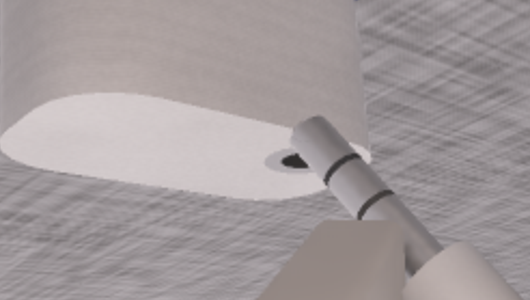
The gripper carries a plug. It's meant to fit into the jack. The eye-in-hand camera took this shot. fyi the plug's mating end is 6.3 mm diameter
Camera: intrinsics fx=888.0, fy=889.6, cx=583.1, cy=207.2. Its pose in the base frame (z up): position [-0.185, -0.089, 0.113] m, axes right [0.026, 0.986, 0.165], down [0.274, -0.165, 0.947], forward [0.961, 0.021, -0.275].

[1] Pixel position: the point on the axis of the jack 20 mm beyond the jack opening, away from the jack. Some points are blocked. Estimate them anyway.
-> [313, 277]
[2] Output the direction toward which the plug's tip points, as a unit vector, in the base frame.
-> [0.04, -0.55, -0.83]
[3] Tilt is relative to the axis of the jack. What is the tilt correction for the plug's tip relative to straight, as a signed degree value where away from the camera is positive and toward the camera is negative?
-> -13.1°
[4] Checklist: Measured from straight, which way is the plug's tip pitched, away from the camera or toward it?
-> The tip is pitched 13.1° away from the camera.
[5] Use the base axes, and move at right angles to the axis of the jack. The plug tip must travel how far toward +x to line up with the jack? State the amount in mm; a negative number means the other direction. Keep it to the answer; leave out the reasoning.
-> +19
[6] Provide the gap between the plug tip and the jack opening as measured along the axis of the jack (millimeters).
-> 3 mm
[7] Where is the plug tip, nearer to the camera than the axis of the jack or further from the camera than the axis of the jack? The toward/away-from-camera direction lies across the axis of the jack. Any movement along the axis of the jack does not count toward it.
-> nearer
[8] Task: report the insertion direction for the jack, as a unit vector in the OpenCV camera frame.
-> [-0.16, -0.95, 0.27]
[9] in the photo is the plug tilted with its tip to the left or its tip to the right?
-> left
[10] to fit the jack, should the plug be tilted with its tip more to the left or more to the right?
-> right
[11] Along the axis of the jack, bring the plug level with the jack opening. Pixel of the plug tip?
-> [303, 111]
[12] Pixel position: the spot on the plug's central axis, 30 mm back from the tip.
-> [436, 274]
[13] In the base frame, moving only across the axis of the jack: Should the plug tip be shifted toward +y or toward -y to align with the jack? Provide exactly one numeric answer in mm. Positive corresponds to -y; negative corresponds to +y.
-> +6
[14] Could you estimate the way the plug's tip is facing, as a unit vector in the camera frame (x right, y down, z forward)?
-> [-0.68, -0.69, 0.26]
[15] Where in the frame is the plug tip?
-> [304, 127]
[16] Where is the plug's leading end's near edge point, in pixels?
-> [302, 119]
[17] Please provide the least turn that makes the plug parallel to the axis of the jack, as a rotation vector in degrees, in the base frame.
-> [33, 2, 0]
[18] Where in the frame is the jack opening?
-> [303, 160]
